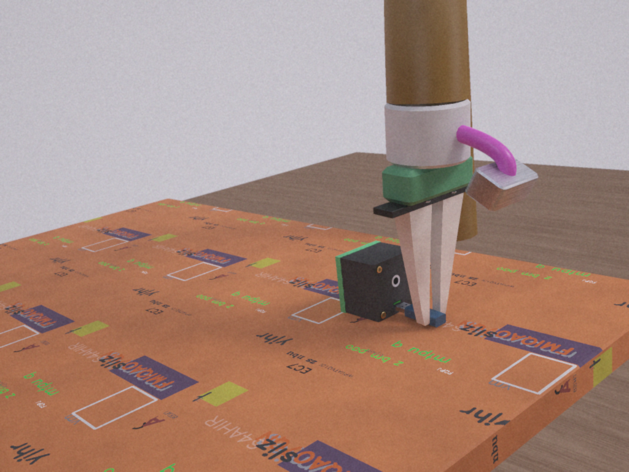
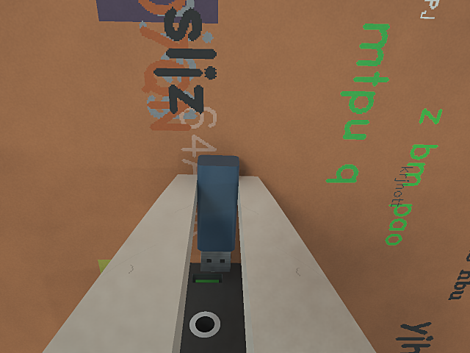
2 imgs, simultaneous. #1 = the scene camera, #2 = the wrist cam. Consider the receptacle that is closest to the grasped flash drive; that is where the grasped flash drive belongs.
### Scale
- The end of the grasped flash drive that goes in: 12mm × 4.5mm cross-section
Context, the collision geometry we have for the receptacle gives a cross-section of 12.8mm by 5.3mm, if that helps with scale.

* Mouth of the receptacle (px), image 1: [397, 303]
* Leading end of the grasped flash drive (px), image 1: [399, 306]
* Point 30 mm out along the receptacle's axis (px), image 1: [422, 310]
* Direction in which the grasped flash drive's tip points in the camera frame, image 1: [-0.67, -0.19, 0.72]
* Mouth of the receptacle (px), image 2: [207, 278]
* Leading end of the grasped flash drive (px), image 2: [215, 268]
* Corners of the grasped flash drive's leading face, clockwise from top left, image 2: [201, 264], [230, 264], [230, 272], [200, 271]
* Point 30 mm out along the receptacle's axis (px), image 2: [207, 220]
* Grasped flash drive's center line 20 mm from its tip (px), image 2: [216, 227]
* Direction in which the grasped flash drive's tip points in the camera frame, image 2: [-0.04, 0.89, 0.45]
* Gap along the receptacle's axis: 5.4 mm
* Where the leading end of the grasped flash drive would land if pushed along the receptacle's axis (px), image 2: [215, 277]
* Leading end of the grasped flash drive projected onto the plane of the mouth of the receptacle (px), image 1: [395, 304]
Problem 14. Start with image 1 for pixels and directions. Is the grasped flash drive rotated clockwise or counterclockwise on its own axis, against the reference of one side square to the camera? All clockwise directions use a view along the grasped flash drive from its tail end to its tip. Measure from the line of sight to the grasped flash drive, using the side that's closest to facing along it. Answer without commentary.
Counterclockwise
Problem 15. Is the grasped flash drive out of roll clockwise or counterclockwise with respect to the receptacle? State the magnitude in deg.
0.0°
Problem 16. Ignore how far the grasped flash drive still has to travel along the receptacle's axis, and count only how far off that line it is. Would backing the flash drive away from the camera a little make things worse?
No
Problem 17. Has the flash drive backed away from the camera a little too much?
No
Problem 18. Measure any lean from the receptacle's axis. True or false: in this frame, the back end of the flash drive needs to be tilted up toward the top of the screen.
True
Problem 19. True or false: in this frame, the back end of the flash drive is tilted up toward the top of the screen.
False
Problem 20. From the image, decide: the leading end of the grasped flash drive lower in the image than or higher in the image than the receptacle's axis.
Lower
